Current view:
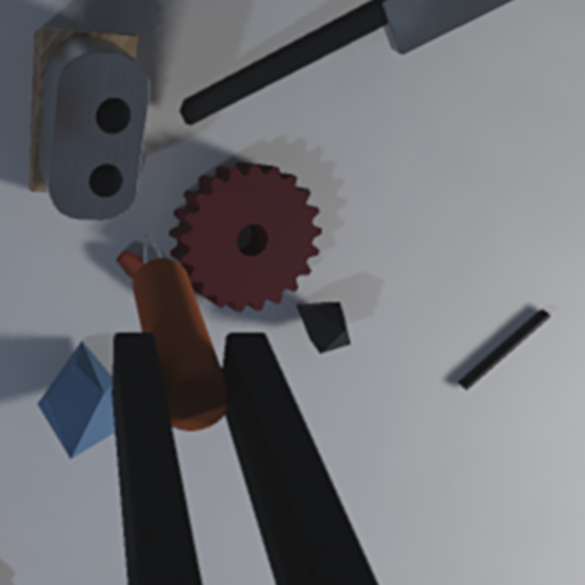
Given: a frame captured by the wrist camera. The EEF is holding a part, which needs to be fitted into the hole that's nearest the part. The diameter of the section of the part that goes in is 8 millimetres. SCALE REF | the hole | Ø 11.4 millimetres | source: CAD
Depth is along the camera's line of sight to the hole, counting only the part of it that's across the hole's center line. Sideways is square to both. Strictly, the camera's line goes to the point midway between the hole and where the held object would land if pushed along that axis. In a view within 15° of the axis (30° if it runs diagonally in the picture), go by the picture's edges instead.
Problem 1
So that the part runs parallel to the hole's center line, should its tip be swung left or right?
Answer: Left
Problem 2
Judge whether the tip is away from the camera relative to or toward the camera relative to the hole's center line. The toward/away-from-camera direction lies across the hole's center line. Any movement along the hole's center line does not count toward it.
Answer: Away
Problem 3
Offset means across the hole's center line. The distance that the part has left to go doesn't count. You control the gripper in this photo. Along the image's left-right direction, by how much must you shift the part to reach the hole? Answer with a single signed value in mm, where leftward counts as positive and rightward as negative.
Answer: +2 mm
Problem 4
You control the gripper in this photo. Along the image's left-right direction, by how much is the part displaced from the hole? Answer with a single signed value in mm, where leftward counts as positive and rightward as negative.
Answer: -2 mm
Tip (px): (146, 236)
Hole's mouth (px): (105, 180)
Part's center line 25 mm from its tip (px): (157, 273)
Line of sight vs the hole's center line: 20.9 degrees
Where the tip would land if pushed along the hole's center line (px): (116, 188)
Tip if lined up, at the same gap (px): (133, 228)
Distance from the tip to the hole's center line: 5 mm
